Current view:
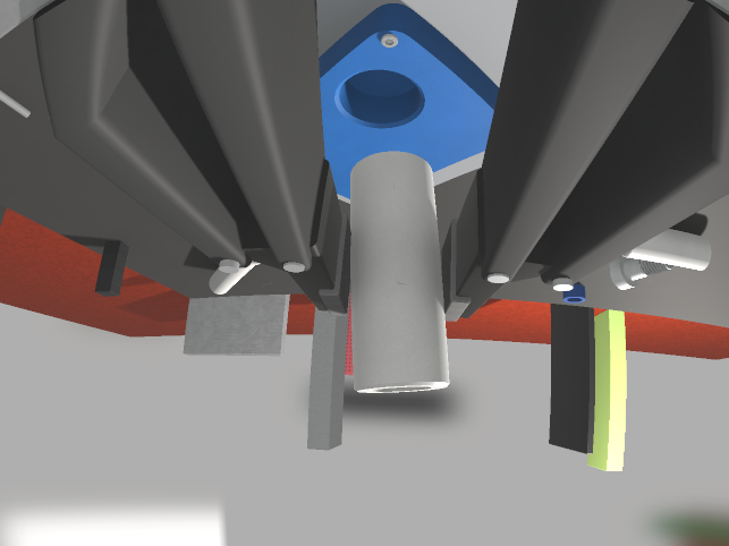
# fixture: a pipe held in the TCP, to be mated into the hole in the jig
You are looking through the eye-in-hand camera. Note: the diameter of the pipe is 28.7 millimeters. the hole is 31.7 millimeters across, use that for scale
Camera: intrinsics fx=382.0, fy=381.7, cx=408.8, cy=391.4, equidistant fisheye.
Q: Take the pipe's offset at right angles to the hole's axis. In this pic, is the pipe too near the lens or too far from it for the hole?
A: Too far
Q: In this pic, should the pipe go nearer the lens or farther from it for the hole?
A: Nearer
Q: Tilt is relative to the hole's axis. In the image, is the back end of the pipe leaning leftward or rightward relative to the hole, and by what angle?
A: Rightward, 5°
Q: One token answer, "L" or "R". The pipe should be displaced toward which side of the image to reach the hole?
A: L
